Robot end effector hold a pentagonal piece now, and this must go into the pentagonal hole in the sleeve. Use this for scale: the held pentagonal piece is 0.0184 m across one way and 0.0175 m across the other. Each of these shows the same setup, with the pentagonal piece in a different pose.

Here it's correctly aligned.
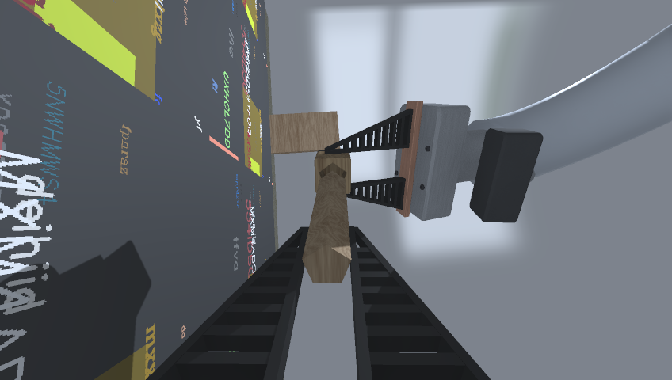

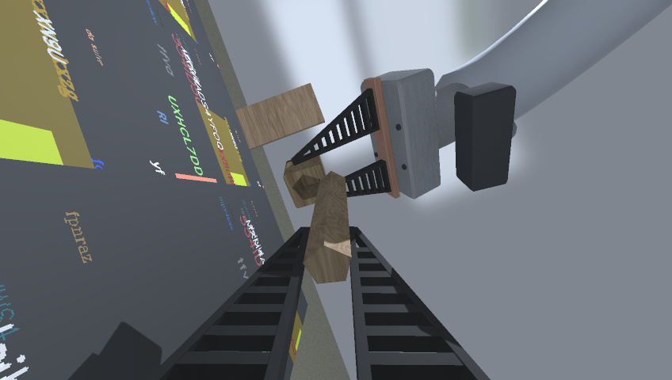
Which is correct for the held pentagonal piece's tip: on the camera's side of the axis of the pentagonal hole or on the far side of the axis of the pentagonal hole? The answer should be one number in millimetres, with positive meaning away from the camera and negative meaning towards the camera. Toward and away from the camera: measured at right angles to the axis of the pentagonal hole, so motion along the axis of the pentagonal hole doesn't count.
-2.7
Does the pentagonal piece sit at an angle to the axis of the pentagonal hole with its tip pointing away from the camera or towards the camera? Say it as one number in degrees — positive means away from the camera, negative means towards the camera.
6.7
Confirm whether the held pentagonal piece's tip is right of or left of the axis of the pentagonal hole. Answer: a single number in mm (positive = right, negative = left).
18.4
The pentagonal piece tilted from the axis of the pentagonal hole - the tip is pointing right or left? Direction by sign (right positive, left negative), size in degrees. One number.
6.2
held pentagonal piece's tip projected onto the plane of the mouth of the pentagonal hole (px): [332, 182]
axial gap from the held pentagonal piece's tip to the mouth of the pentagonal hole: 2.3 mm

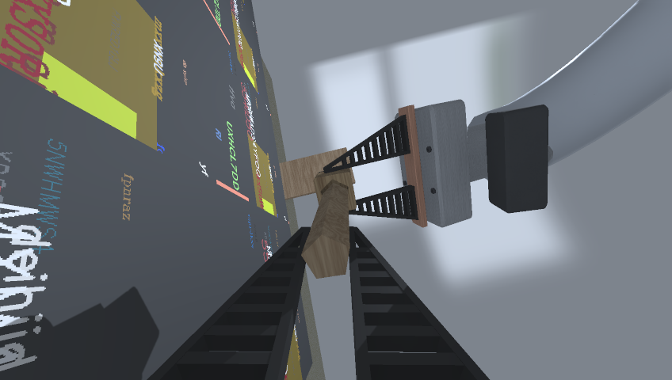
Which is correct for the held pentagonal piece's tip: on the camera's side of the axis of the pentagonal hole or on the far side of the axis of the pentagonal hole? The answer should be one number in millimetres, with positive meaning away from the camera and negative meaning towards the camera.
0.0
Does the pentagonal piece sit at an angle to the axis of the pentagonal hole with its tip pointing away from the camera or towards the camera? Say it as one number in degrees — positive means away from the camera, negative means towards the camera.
0.0
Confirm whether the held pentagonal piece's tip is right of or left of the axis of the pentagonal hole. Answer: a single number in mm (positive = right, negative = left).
0.8
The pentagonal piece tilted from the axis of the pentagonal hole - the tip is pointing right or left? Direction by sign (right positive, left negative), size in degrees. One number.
0.0
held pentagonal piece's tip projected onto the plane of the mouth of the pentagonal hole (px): [336, 194]
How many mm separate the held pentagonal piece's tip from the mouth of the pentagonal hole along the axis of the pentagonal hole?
Unclear at this size: roughly 0 to 14 mm. A closer look would settle it.

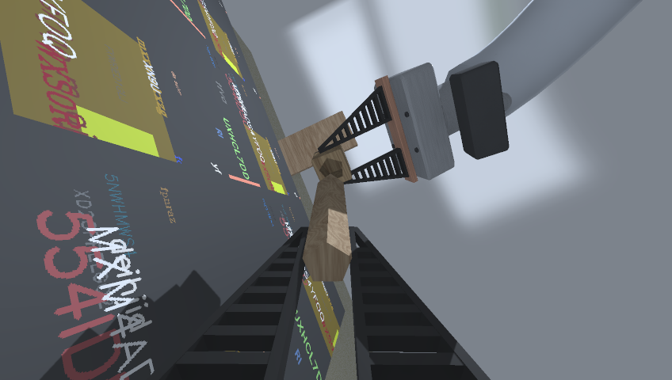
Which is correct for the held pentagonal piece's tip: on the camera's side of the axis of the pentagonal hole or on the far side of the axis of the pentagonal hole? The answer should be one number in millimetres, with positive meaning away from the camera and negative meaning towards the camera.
0.0
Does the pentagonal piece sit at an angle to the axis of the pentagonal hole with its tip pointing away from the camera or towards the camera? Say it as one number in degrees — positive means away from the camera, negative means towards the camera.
2.2
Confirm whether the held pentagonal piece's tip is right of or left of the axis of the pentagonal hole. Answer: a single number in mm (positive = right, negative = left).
0.2
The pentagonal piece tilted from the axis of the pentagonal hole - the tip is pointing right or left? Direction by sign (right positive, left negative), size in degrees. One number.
-0.8
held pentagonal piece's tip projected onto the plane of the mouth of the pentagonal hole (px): [332, 170]
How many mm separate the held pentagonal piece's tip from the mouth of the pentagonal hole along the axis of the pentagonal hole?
Unclear at this size: roughly 30 to 52 mm. A closer look would settle it.
